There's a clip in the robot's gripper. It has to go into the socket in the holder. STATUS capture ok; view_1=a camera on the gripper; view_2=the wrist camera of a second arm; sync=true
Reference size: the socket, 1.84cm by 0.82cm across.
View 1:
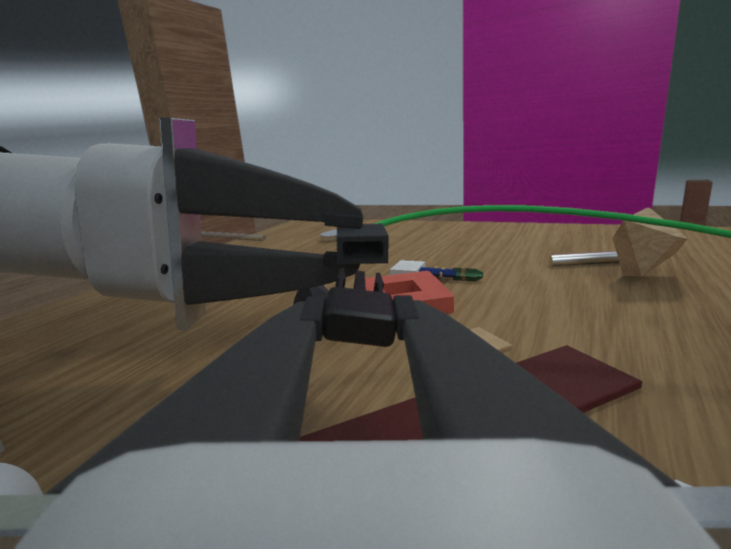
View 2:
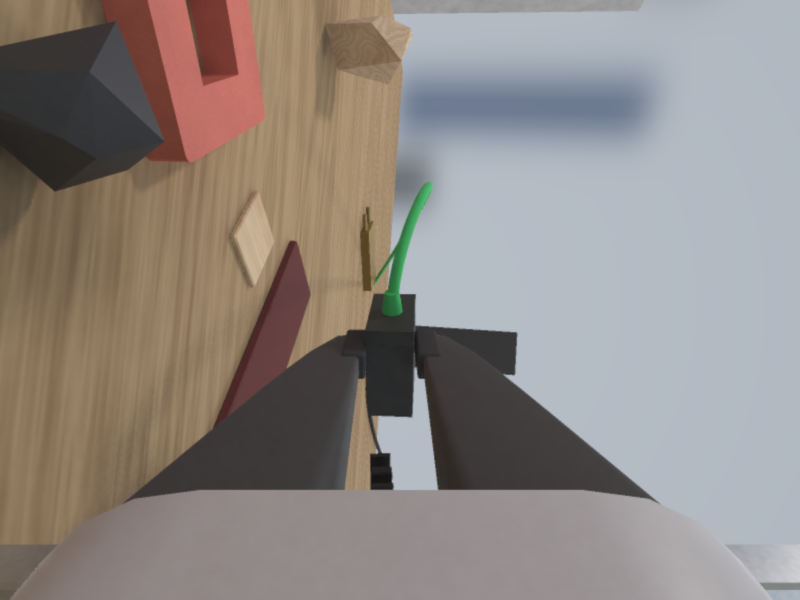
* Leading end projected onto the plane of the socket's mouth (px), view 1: [356, 259]
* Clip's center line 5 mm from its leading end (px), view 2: [381, 480]
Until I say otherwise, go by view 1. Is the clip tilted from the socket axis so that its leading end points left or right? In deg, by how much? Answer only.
Right, 2 degrees
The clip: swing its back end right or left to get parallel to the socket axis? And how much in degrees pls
Right, 2 degrees
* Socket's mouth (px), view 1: [362, 250]
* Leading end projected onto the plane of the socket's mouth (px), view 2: [379, 398]
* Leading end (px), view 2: [381, 469]
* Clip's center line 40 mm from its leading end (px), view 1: [359, 323]
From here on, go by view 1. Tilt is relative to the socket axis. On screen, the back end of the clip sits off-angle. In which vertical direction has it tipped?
Down
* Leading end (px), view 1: [359, 279]
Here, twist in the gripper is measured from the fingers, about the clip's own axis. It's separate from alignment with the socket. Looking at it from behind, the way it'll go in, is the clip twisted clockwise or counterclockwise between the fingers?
clockwise
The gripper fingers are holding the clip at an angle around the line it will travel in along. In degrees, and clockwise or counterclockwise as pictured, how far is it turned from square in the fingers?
8 degrees, clockwise
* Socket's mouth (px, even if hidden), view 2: [393, 393]
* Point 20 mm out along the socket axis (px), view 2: [393, 440]
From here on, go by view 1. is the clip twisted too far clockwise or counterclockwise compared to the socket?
clockwise
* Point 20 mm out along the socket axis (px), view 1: [365, 262]
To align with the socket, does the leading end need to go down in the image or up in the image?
Up
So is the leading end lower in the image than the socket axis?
Yes
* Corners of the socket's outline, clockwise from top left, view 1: [342, 241], [383, 240], [383, 258], [342, 259]
